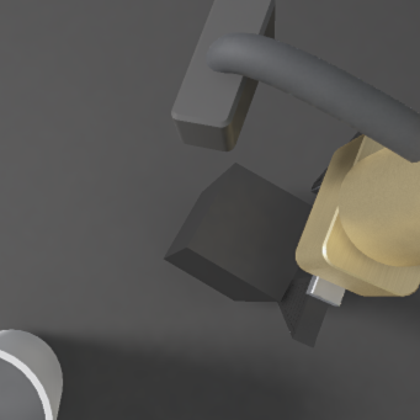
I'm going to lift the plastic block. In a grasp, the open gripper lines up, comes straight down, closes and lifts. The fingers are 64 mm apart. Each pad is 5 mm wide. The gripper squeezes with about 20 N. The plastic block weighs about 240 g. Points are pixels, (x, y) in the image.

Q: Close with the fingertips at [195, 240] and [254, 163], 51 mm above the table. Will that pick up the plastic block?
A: No
